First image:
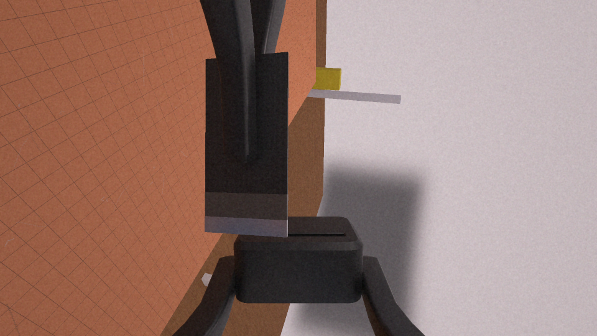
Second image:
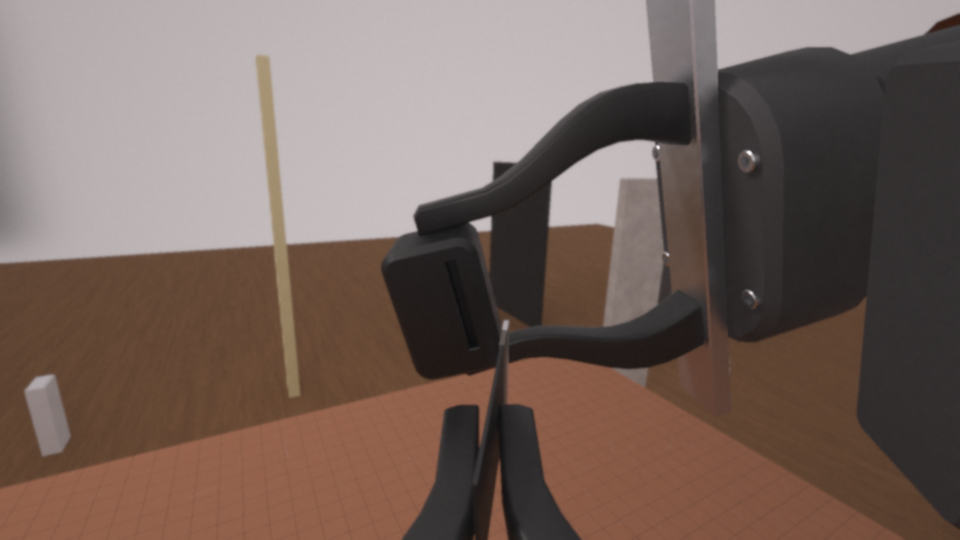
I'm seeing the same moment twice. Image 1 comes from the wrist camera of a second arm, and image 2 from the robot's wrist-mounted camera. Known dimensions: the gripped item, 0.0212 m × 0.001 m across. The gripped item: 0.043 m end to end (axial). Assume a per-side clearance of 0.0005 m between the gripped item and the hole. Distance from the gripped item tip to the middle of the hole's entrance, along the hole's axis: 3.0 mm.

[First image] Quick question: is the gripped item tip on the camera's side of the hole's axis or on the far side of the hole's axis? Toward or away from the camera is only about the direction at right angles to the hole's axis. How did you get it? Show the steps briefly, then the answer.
The first image: tip at [245, 234], hole at [303, 234]
The second image: tip at [506, 361], hole at [462, 306]
Let g be the gap along the axis, d the offset away from the first image's camera, and s the offset to the right in the first image
s ≈ -14.9 mm
In the first image it looks -0.1 mm out along the axis: 0.92 g + 0.39 d + 0.04 s = -0.1
In the second image it looks 11.4 mm across the axis (right is positive): -0.91 d - 0.42 s = 11.4
Solving: g = 2.9 mm, d = -5.7 mm
So: camera's side
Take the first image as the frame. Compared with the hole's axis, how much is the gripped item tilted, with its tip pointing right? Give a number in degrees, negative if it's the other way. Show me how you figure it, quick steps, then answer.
Tip at [245, 234]
10 mm back along its center line: [245, 193]
If it were straight, that would be at [243, 194]
The difference has a component of 0.8 px right
At about 4.22 px/mm, that's 0.8 / 4.22 = 0.2 mm
Its tail end leans asin(0.2 / 10) = 1° that way, so its tip points left
So: -1
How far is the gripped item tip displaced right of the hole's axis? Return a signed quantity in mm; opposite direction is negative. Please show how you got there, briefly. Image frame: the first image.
Tip at [245, 234], hole at [303, 234]
Gap along the axis ≈ 3.0 mm
Pushed straight in, it lands at [245, 245]
Its miss has a component of 57.9 px left
Scale that way ≈ 3.89 px/mm
Offset = 57.9 / 3.89 = 14.9 mm
So: -14.9
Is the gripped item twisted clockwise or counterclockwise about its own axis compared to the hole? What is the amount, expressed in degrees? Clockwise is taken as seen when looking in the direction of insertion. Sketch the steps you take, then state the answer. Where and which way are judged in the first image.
Across its tip, its midline runs from [205, 231] to [287, 236]
Matched to the hole, that would run from [201, 233] to [288, 234]
So it's rolled about 12° clockwise
So: clockwise, 12°
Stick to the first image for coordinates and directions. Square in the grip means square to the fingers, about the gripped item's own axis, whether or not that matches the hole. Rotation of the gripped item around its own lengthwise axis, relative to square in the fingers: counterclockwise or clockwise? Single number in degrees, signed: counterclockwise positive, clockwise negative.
0
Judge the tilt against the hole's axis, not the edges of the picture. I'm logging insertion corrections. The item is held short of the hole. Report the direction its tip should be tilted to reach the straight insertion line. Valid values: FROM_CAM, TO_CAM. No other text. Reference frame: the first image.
FROM_CAM
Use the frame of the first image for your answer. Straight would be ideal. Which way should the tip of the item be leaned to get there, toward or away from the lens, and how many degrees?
Away from the lens, 8°
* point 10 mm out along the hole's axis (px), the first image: [303, 198]
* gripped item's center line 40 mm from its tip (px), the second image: [480, 520]
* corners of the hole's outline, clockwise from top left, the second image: [444, 262], [454, 260], [478, 347], [469, 349]
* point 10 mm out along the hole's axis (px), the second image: [460, 328]
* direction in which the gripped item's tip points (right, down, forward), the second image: [0.15, -0.38, 0.91]
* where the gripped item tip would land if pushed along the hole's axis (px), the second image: [505, 354]
